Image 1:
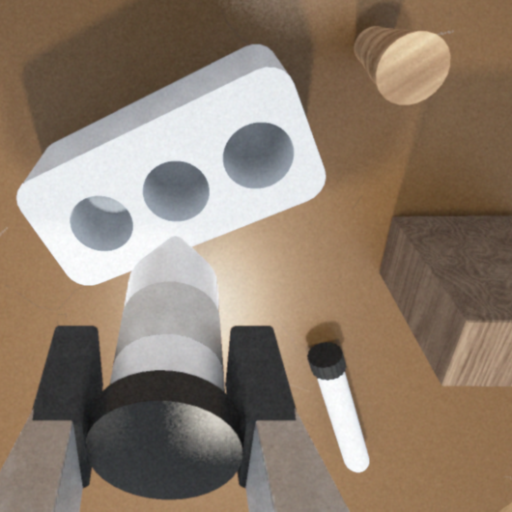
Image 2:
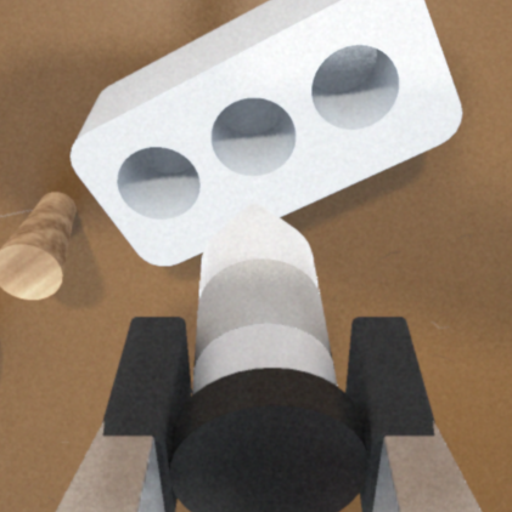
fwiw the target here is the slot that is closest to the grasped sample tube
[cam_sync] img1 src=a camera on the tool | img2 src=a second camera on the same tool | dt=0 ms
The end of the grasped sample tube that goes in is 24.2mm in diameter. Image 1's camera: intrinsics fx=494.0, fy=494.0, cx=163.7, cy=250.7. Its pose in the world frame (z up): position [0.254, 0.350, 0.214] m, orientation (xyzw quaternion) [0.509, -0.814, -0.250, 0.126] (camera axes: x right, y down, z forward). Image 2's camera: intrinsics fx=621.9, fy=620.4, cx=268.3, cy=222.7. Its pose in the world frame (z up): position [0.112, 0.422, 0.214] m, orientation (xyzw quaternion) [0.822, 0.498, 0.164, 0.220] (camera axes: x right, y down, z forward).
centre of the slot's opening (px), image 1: (176, 192)
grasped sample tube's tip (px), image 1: (175, 244)
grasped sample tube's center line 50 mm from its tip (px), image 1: (168, 360)
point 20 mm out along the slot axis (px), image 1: (174, 217)
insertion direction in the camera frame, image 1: [0.05, -0.54, 0.84]
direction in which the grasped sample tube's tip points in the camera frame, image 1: [0.05, -0.54, 0.84]
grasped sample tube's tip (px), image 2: (254, 214)
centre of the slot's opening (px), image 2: (253, 138)
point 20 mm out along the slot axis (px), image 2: (255, 168)
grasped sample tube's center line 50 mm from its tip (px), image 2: (263, 357)
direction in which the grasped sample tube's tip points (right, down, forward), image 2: [-0.05, -0.53, 0.85]
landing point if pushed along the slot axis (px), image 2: (250, 144)
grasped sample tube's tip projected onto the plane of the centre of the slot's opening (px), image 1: (178, 187)
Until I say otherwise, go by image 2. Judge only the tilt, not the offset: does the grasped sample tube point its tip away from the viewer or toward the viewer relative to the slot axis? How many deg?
0 degrees
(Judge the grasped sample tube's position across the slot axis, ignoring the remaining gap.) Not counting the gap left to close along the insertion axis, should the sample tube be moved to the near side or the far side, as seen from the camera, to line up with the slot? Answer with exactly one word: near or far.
near
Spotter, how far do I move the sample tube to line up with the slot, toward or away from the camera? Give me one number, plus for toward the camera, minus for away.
+2.0 mm
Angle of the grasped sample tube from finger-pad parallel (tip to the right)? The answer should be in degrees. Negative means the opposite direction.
-3
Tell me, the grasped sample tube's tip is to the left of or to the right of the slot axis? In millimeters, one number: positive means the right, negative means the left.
-1.1
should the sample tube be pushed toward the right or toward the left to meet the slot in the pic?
toward the right
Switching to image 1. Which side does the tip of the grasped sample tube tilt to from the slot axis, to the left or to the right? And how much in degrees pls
0 degrees
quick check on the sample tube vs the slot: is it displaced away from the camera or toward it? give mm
toward the camera, 2.1 mm
